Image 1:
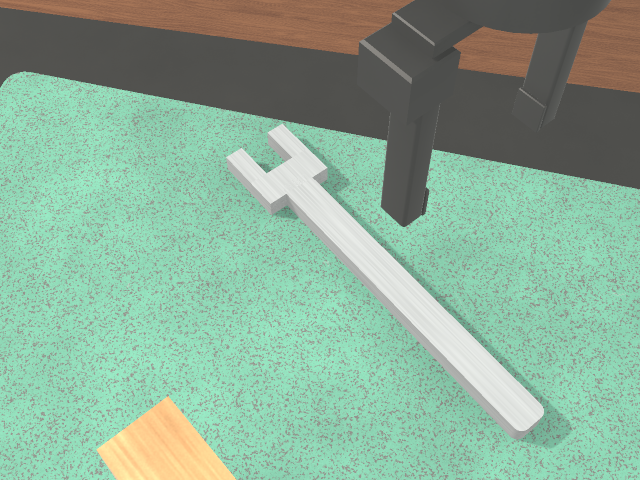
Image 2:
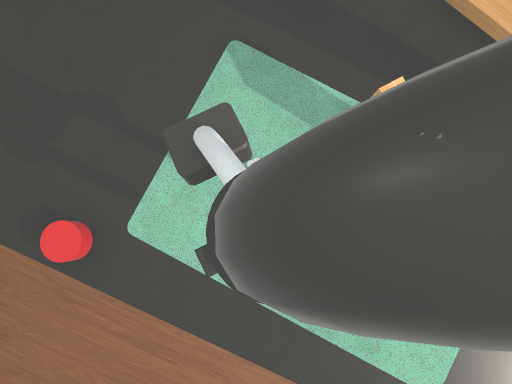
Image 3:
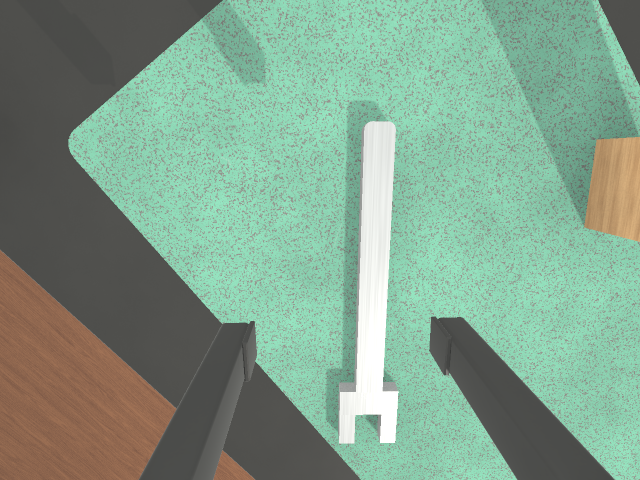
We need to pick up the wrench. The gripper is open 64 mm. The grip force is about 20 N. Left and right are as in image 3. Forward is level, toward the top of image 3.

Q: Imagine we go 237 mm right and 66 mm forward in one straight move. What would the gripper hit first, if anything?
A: The tall block
